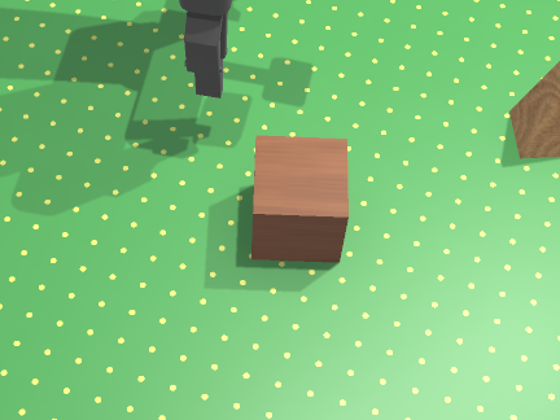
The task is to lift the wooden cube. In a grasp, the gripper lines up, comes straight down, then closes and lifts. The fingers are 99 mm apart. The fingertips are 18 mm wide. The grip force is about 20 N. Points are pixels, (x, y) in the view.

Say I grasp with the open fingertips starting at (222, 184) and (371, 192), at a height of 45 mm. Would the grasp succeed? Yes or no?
Yes
